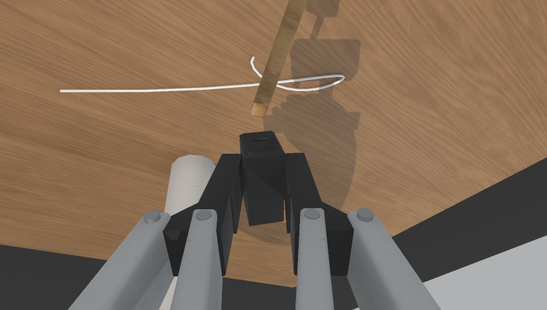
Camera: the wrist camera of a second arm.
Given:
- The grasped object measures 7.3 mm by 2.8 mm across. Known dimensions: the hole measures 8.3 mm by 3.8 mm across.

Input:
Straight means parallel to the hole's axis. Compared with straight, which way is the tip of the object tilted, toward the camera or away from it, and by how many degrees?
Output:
Toward the camera, 12°
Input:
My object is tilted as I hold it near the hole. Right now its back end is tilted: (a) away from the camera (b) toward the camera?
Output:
a
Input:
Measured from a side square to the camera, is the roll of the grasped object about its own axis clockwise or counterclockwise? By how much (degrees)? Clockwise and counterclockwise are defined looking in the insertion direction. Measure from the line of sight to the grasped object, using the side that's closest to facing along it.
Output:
28° counterclockwise
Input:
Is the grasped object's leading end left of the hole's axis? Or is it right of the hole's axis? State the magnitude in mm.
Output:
1.2 mm left
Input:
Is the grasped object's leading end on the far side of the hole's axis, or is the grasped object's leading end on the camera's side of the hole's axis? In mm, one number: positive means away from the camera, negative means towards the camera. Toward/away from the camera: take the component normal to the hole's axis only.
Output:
1.9
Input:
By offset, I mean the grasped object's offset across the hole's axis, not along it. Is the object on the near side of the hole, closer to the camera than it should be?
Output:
No
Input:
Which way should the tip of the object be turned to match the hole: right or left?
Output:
Right
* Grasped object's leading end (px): (256, 116)
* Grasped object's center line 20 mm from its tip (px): (273, 69)
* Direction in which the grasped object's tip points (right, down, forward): [-0.35, 0.89, 0.29]
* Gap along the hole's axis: 9.9 mm
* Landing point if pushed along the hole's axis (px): (257, 137)
